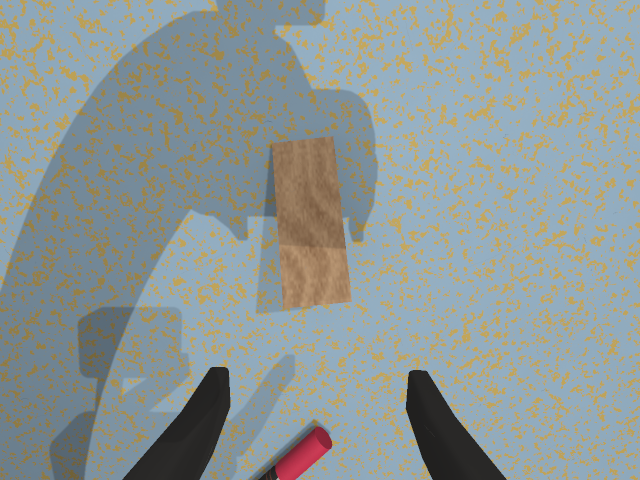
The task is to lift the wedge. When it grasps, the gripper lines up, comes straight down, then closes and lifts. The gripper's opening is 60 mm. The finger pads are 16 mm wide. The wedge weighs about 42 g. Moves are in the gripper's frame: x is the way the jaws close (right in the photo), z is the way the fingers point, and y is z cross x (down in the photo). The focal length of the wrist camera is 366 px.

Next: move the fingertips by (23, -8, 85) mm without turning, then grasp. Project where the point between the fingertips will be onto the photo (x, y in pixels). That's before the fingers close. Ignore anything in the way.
(361, 281)

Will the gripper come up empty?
Yes.

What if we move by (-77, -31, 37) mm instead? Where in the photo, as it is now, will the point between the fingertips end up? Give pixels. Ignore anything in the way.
(135, 265)
